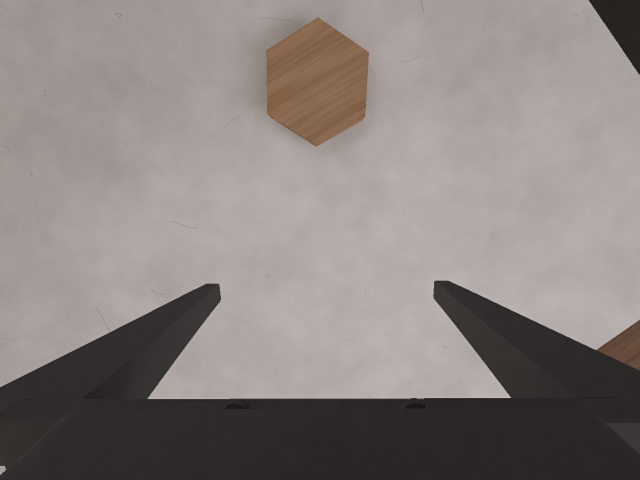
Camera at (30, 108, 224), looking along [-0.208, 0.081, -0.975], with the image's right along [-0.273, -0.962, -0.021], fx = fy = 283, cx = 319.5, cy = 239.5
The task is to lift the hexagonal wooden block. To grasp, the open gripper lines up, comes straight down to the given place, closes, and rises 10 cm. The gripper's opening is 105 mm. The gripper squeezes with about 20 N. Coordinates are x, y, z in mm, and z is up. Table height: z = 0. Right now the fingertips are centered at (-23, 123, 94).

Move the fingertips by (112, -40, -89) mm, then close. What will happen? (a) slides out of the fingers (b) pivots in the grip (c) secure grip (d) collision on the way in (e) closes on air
c

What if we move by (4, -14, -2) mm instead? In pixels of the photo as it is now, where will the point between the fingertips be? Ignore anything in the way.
(350, 274)

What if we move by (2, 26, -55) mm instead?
(288, 265)

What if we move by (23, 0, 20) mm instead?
(310, 258)

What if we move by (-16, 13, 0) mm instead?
(309, 325)
